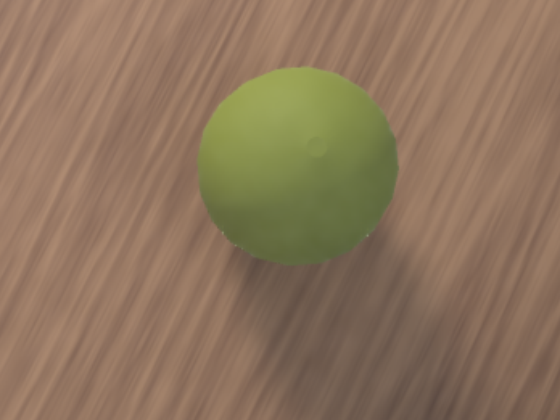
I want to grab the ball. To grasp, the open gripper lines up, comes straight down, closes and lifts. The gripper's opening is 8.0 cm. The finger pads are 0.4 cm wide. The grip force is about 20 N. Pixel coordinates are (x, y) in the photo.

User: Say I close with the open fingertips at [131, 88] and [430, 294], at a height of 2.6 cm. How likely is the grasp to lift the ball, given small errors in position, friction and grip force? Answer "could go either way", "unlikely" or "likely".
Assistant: likely
